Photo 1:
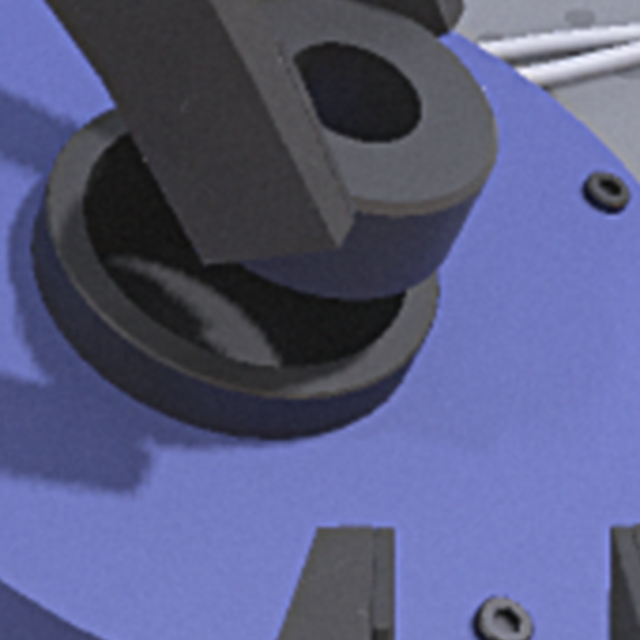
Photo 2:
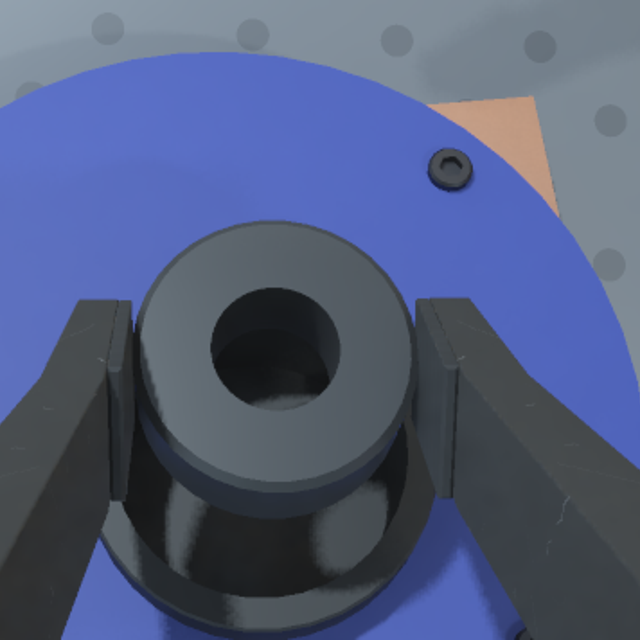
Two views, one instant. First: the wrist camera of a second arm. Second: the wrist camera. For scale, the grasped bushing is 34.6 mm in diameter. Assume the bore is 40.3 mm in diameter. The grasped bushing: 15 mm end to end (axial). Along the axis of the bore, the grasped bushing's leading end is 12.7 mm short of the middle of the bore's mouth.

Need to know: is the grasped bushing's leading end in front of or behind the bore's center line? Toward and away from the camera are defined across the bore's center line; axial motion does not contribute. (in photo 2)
behind
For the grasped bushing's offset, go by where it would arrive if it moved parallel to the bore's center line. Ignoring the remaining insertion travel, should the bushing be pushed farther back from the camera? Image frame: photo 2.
No.
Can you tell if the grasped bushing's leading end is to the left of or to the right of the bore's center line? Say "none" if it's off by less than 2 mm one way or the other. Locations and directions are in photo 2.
none
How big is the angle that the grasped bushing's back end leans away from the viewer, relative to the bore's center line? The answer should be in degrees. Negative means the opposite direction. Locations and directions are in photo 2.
0
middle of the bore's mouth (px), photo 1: (249, 235)
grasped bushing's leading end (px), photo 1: (315, 183)
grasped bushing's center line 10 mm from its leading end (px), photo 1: (342, 121)
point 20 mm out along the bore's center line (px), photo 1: (301, 114)
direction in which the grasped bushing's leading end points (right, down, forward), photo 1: [-0.34, 0.61, 0.72]
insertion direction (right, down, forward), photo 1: [-0.35, 0.61, 0.71]
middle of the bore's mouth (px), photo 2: (259, 447)
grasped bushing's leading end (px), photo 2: (269, 385)
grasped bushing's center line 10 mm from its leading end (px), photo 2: (273, 360)
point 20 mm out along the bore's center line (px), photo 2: (264, 402)
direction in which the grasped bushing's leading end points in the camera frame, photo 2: [-0.01, 0.42, 0.91]
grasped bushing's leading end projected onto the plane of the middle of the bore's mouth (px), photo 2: (266, 414)
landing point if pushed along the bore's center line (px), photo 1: (281, 257)
